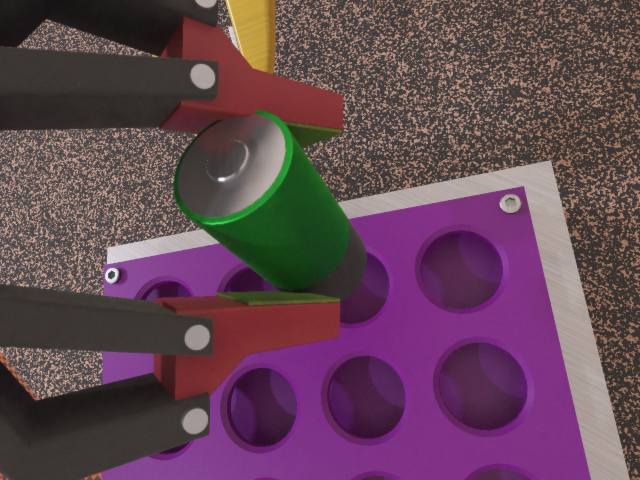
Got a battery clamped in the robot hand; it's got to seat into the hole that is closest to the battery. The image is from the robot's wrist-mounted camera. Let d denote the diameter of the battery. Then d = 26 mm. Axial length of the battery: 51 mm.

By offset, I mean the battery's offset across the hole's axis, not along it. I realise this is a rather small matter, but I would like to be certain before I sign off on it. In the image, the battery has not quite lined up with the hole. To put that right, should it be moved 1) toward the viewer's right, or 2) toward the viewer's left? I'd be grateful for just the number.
2
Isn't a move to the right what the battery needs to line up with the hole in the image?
No
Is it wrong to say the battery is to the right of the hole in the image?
No
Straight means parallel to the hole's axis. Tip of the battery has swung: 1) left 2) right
2
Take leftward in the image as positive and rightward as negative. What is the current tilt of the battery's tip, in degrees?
-4.9°
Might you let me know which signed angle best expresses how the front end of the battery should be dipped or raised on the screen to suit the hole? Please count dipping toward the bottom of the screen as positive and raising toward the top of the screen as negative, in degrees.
-12.7°
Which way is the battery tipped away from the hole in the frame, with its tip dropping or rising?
dropping
